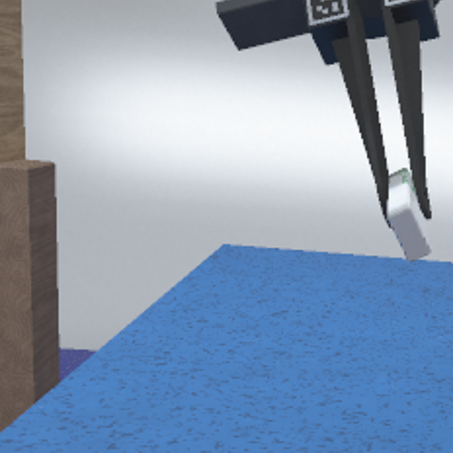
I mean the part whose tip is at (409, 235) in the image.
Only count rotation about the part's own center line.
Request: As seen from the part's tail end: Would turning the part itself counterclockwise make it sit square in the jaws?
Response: Yes
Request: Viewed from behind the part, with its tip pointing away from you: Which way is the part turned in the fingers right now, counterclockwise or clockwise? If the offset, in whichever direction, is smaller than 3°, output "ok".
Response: Clockwise
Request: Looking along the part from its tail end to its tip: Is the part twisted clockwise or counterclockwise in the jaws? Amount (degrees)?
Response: Clockwise, 11°
